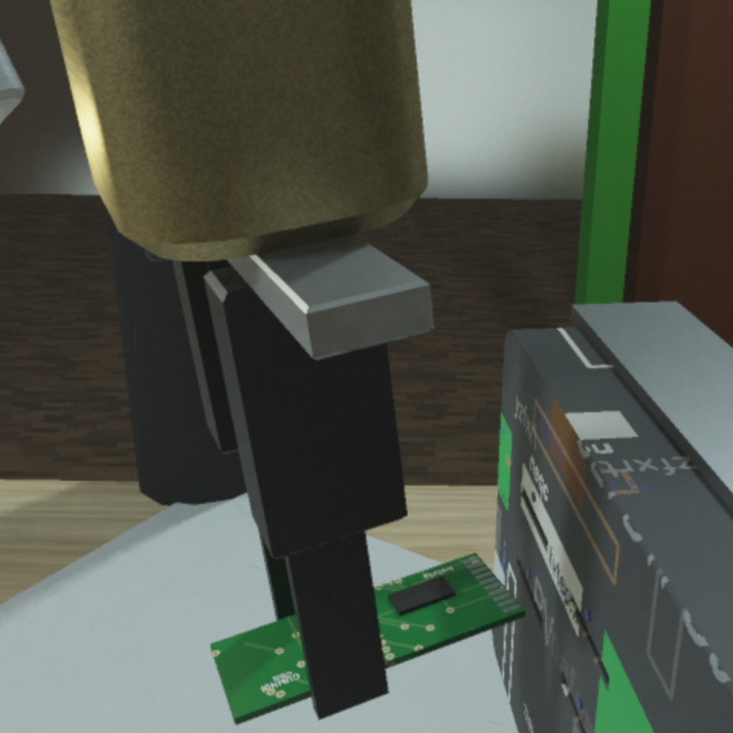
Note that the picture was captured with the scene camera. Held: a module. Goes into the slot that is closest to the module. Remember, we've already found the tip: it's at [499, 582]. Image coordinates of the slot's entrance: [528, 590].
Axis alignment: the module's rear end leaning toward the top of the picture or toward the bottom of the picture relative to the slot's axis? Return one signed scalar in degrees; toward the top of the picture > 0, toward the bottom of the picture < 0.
-15

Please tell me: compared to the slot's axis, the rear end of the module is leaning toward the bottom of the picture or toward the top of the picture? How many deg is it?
15° down

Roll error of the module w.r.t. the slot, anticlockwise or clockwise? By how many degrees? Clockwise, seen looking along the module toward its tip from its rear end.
0°

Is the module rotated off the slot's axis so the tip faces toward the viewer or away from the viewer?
away

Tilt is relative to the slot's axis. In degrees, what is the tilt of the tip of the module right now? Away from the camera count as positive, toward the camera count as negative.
+9°

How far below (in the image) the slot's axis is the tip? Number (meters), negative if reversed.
-0.0020

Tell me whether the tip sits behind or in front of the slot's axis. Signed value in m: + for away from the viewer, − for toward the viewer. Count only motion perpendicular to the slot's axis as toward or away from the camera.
-0.0042

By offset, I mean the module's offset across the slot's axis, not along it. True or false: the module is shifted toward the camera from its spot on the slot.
True
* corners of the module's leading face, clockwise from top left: [476, 552], [525, 609], [526, 616], [476, 558]
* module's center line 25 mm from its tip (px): [386, 623]
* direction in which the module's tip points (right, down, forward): [0.92, -0.24, 0.32]
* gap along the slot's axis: 0.0068 m
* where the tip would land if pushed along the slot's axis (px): [532, 580]
